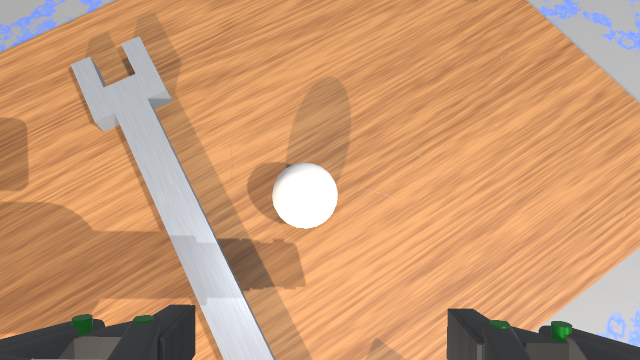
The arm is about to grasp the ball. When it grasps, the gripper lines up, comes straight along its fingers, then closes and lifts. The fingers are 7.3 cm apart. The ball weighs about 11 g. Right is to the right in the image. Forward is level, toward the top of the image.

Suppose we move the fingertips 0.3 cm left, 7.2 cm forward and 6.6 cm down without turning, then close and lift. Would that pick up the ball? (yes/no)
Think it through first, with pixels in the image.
Open fingertips: (240, 186) and (388, 188)
Their height above the table: 2.0 cm
Way in: clear.
The fingers overlap it by 1.4 cm from their tips.
Width at the pads: 3.1 cm
Once gripped, the pads press on it about 10° from head-on.
Weight: about 11 g
Center of mass: (305, 195)
The pads can hold that.
Answer: yes

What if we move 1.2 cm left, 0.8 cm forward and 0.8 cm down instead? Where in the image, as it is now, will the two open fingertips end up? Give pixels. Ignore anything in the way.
(166, 306) and (399, 309)

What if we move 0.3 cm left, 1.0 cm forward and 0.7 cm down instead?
(196, 299) and (429, 302)

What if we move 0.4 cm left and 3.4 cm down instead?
(209, 336) and (411, 339)

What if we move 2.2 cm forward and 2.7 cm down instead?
(221, 271) and (420, 274)

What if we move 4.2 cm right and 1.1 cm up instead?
(342, 327) and (615, 331)

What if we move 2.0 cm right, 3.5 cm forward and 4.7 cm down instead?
(280, 250) and (455, 253)

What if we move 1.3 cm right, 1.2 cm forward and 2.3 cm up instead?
(230, 274) and (517, 278)

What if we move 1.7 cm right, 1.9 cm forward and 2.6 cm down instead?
(265, 279) and (468, 281)
